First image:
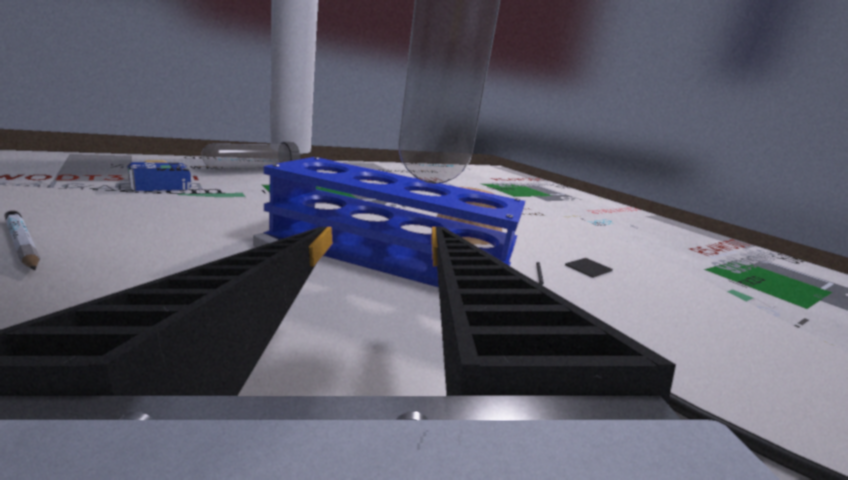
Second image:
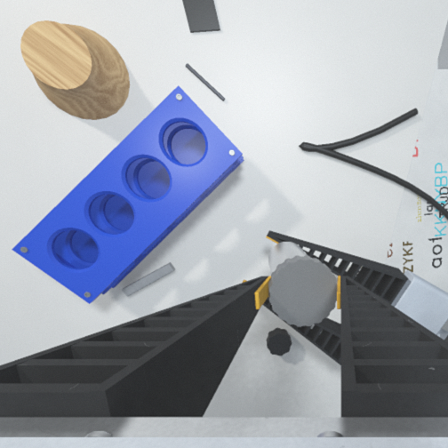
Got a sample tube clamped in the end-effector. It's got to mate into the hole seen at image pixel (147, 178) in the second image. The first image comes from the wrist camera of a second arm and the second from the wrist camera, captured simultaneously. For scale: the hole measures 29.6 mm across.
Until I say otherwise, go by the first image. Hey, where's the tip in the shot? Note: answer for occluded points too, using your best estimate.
(430, 182)
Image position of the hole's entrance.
(426, 188)
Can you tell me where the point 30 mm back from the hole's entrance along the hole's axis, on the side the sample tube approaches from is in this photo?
(432, 142)
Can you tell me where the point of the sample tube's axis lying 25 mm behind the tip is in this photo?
(440, 112)
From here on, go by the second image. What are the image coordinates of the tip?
(285, 256)
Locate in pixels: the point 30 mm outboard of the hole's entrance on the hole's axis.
(133, 176)
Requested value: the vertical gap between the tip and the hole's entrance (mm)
28
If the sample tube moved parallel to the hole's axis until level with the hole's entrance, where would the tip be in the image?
(282, 251)
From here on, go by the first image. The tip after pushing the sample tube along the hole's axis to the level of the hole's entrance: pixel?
(420, 250)
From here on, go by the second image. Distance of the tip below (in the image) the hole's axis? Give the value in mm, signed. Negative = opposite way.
58
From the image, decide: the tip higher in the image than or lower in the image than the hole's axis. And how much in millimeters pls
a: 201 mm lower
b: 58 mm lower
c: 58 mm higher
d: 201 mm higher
b
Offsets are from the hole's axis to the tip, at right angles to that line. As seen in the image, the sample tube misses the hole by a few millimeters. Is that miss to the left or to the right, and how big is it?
To the right, 96 mm
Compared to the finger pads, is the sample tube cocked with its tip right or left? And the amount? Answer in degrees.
14° left
